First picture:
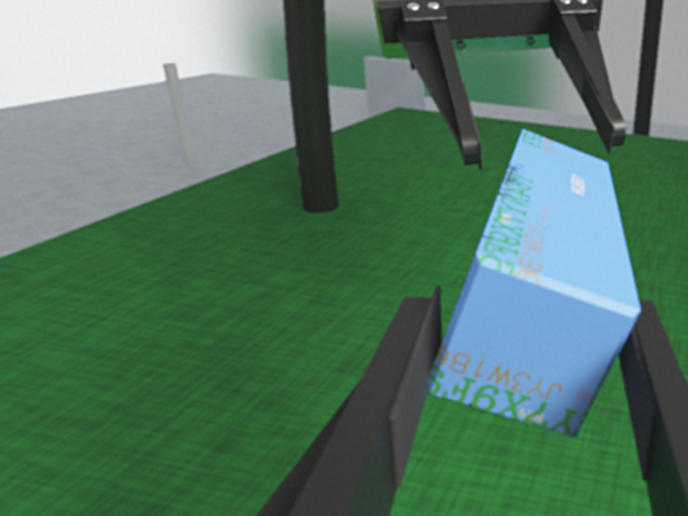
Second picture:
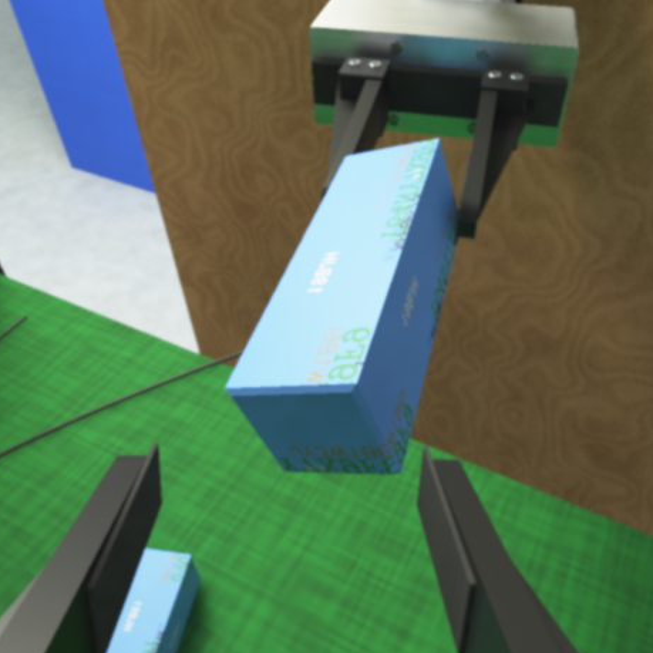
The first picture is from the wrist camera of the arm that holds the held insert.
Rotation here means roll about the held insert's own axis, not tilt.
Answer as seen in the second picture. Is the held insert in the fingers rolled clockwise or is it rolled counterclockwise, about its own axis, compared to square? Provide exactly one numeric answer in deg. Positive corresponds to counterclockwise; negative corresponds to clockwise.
19
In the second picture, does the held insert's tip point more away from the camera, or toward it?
toward
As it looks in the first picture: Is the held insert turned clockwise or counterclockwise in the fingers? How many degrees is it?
19° clockwise
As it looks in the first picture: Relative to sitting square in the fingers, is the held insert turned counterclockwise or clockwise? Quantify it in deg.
19° clockwise
